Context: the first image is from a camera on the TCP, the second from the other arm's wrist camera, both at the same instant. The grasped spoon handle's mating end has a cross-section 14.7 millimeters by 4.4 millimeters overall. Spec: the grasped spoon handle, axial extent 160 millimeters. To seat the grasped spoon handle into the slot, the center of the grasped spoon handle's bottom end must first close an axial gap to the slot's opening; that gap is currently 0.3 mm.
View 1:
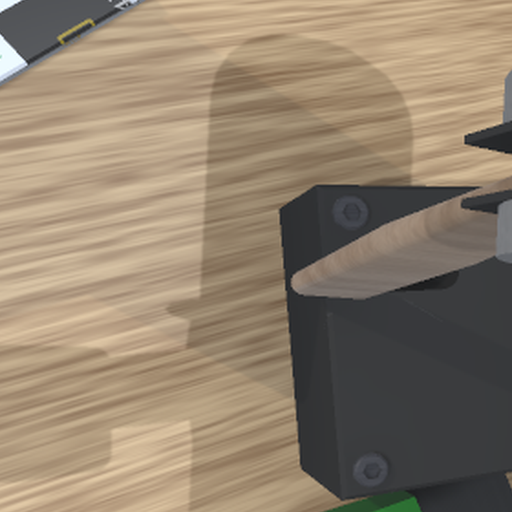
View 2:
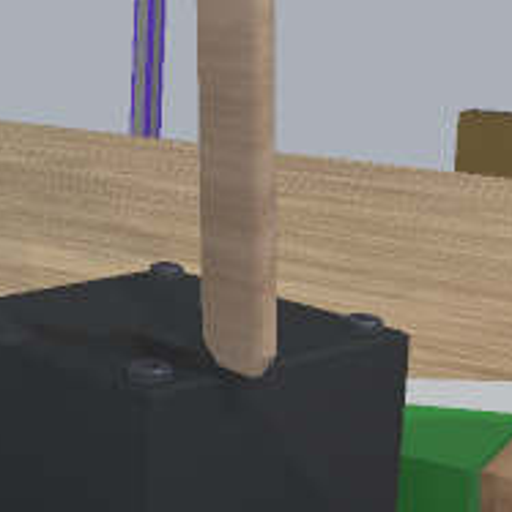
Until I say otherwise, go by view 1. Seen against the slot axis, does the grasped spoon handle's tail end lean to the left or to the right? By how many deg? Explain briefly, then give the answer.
Leading end at [328, 287]
50 mm back along its center line: [411, 253]
If it were straight, that would be at [404, 276]
The difference has a component of 7.1 px to the right
At about 7.08 px/mm, that's 7.1 / 7.08 = 1.0 mm
Its tail end leans asin(1.0 / 50) = 1° that way, so its leading end points to the left
=> right, 1°

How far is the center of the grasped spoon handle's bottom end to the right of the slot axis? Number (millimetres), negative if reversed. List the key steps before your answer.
Leading end at [328, 287], slot at [416, 271]
Gap along the axis ≈ 0.3 mm
Pushed straight in, it lands at [327, 287]
Its miss has a component of 88.4 px to the left
Scale that way ≈ 5.21 px/mm
Offset = 88.4 / 5.21 = 17.0 mm
=> -17.0

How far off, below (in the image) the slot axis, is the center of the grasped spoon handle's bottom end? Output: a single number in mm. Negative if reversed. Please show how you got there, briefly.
Leading end at [328, 287], slot at [416, 271]
Gap along the axis ≈ 0.3 mm
Pushed straight in, it lands at [327, 287]
Its miss has a component of 18.0 px toward the bottom of the picture
Scale that way ≈ 5.15 px/mm
Offset = 18.0 / 5.15 = 3.5 mm
=> 3.5

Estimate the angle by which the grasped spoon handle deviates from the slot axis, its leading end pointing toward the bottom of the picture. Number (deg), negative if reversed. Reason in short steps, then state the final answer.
Leading end at [328, 287]
50 mm back along its center line: [411, 253]
If it were straight, that would be at [404, 276]
The difference has a component of 23.3 px toward the top of the picture
At about 7.14 px/mm, that's 23.3 / 7.14 = 3.3 mm
Its tail end leans asin(3.3 / 50) = 4° that way, so its leading end points toward the bottom of the picture
=> 4

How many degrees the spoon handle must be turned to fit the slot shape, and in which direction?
7° counterclockwise

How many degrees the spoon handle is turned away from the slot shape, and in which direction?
7° clockwise
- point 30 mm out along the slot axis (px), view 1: [469, 263]
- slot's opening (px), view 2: [149, 346]
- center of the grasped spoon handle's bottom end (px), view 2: [239, 368]
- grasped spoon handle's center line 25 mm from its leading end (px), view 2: [237, 213]
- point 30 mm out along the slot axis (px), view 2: [156, 168]
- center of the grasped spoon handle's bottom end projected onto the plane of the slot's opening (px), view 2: [239, 370]

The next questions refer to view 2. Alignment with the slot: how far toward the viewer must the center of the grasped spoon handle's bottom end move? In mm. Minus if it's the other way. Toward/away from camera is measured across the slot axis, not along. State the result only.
-10.1

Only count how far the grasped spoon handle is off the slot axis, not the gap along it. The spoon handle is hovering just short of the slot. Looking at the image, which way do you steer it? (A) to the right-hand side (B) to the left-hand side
B
